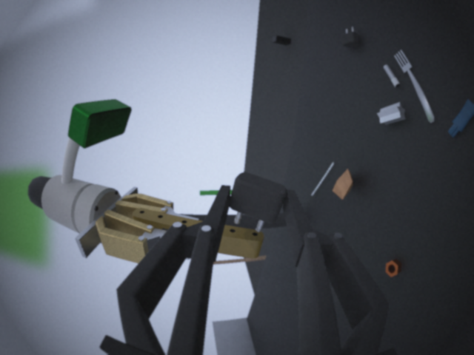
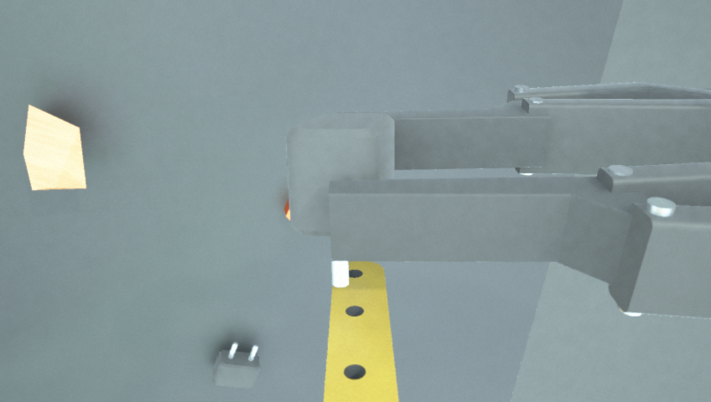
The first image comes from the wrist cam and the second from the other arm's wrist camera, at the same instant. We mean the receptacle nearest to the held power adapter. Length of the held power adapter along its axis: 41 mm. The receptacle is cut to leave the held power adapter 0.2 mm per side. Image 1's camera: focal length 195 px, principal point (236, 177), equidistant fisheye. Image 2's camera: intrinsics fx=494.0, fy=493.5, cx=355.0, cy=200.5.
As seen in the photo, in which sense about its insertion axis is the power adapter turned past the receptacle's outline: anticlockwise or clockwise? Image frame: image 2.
clockwise
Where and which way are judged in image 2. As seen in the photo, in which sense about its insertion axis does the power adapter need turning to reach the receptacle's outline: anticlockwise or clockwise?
anticlockwise
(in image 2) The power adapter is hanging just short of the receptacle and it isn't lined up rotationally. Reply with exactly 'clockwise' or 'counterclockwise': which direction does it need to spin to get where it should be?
counterclockwise
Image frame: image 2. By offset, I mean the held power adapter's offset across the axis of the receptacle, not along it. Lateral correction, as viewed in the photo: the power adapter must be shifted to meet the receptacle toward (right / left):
Right
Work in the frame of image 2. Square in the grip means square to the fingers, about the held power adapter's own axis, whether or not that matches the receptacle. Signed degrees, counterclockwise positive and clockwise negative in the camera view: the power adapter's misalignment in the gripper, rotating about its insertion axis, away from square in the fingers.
-11°
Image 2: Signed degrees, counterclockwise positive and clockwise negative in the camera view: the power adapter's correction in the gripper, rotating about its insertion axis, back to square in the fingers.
11°
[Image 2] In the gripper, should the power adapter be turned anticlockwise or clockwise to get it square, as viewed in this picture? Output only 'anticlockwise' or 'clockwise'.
anticlockwise
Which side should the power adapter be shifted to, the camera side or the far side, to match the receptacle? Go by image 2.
The camera side, 2.1 mm.
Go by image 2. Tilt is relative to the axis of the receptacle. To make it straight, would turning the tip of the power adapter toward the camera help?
No
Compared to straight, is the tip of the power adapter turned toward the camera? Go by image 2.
Yes
